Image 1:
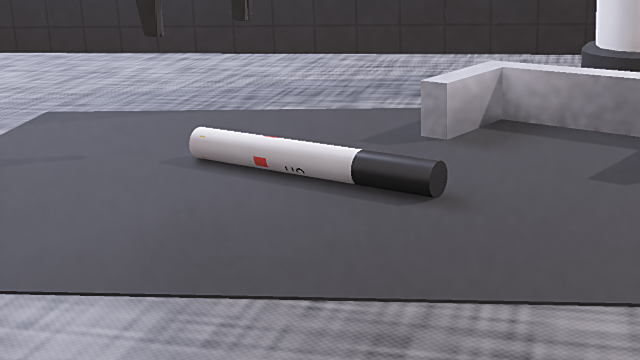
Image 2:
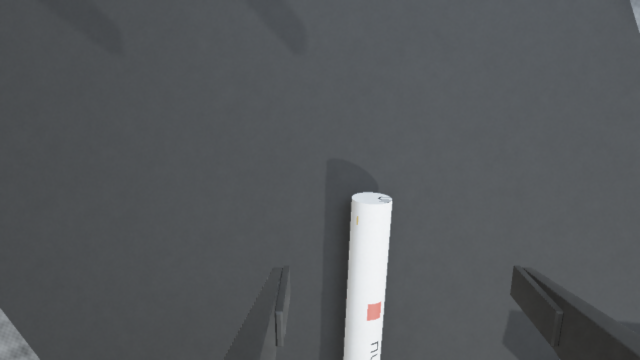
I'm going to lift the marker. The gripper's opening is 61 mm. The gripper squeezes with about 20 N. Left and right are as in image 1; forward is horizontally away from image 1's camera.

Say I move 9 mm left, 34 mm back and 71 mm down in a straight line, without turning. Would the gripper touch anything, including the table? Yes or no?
Yes
